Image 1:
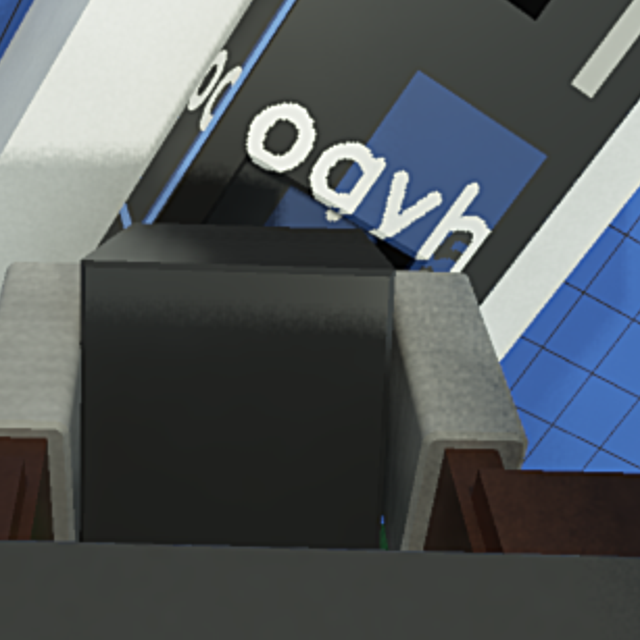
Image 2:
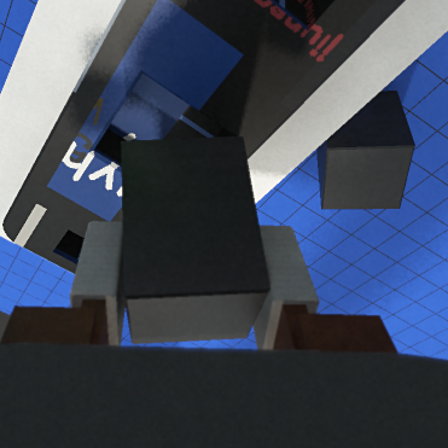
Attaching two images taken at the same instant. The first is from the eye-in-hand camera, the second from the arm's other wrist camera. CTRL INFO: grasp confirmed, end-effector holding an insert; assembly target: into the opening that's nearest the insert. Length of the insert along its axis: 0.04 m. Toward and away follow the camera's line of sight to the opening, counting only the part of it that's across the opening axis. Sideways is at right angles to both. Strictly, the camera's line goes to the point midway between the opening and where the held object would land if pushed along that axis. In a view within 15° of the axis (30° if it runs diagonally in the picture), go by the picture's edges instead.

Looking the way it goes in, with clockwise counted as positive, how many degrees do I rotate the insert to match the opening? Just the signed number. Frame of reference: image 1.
+31
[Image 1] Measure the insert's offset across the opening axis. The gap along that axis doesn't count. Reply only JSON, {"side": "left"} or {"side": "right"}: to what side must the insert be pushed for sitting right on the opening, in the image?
{"side": "right"}
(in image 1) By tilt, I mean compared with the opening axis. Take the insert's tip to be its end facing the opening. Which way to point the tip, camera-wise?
Toward the camera.
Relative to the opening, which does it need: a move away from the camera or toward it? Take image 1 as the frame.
away
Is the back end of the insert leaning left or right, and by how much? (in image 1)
Left, 5°
